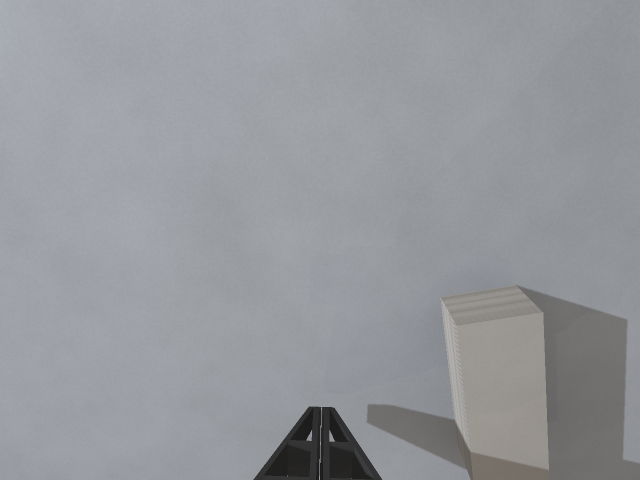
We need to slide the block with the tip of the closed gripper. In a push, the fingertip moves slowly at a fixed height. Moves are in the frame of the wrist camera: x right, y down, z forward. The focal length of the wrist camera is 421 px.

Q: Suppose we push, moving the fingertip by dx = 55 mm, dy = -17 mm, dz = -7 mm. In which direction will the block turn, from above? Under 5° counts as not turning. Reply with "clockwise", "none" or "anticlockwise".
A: clockwise

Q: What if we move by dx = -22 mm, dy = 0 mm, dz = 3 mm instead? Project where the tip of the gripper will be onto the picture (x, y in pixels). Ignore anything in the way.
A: (259, 413)

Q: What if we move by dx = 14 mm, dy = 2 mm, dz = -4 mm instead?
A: (361, 425)
